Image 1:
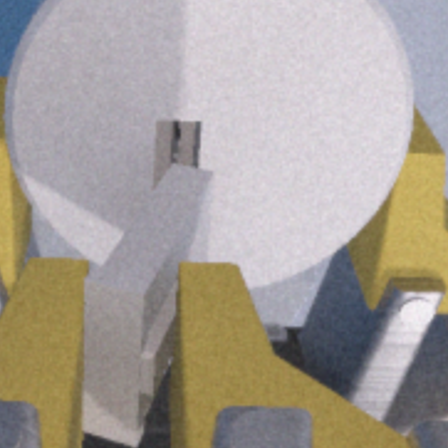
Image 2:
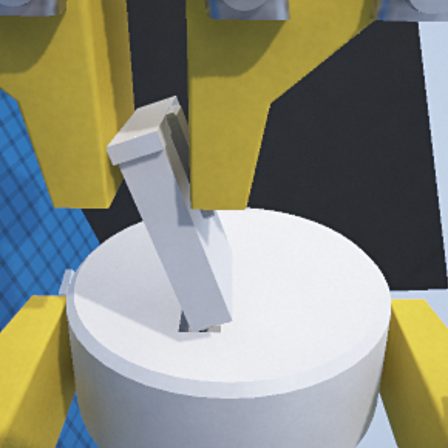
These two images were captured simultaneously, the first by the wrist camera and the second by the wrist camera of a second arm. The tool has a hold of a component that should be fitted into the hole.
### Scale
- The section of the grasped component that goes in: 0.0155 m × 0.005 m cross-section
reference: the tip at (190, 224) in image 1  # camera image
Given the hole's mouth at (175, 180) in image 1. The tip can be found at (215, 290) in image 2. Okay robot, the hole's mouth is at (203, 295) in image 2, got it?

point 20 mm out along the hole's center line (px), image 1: (180, 285)
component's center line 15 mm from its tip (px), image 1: (147, 301)
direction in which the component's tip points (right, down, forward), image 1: [0.31, -0.32, 0.90]
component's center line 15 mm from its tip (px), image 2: (175, 190)
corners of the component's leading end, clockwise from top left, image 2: (201, 264), (233, 254), (233, 322), (193, 334)
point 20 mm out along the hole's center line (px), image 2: (201, 162)
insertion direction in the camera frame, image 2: [-0.02, 0.94, 0.34]
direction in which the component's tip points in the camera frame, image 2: [0.31, 0.89, 0.33]
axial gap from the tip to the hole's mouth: 0.0035 m
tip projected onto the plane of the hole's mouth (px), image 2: (215, 312)
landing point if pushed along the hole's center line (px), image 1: (189, 208)

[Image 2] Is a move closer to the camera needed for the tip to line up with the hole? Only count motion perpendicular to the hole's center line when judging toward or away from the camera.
no

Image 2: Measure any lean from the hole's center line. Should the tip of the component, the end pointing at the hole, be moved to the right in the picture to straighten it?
No

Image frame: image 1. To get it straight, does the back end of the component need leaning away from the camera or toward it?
Away from the camera

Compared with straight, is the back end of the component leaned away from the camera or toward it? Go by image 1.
Toward the camera
